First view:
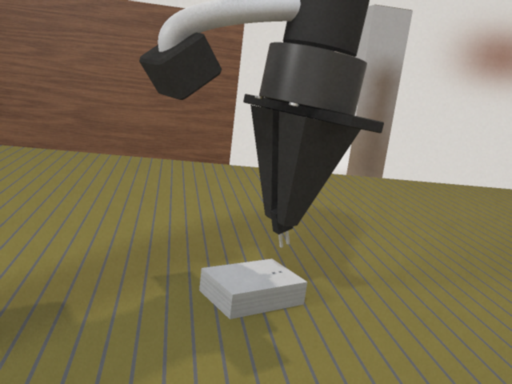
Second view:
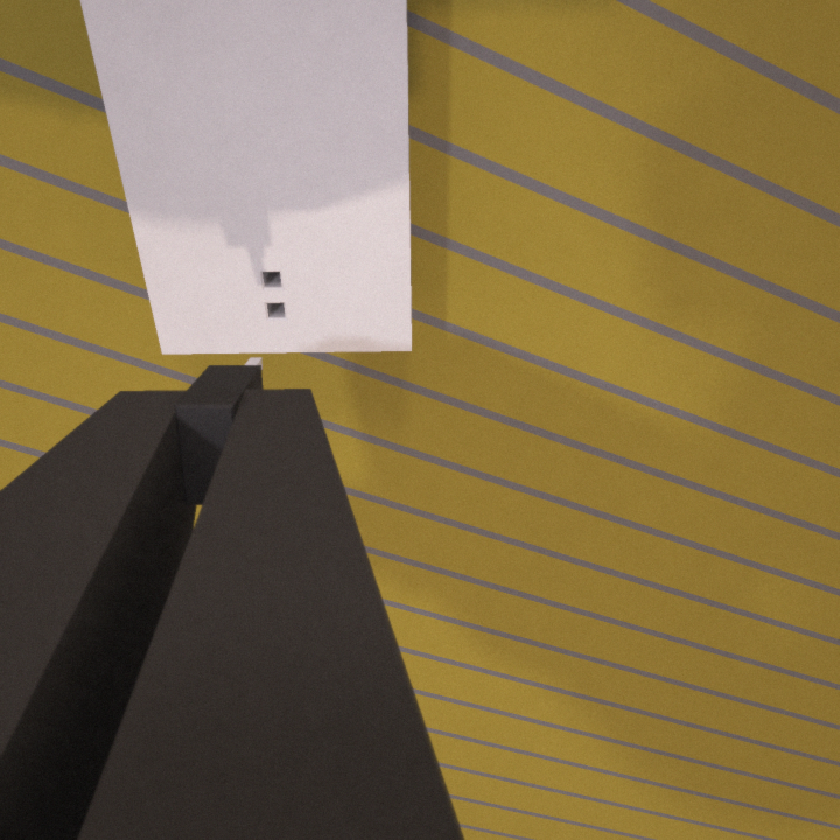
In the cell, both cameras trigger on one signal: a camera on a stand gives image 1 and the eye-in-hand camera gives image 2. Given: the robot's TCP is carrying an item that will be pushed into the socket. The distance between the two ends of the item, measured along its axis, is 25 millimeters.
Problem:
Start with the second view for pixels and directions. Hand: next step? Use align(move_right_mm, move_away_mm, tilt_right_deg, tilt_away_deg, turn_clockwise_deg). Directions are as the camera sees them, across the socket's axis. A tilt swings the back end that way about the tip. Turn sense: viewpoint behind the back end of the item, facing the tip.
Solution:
align(-0.8, -2.7, 7, 16, 0)
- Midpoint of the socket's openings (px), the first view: (277, 272)
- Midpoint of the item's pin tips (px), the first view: (284, 245)
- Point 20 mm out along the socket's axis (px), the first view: (281, 242)
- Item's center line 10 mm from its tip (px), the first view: (283, 231)
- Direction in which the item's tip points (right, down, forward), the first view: [0.12, 0.90, 0.41]
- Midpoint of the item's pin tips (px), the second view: (257, 382)
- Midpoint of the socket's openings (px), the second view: (273, 296)
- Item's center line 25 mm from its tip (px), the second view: (209, 455)
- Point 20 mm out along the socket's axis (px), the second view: (253, 373)
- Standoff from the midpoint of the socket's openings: 17.8 mm
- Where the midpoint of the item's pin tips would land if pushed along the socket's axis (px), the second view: (275, 313)
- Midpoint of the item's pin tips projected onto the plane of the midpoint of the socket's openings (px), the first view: (281, 271)
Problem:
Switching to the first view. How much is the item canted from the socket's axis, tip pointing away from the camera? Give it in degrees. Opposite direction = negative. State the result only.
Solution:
12
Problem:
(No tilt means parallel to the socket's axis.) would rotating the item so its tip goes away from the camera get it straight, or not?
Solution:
no
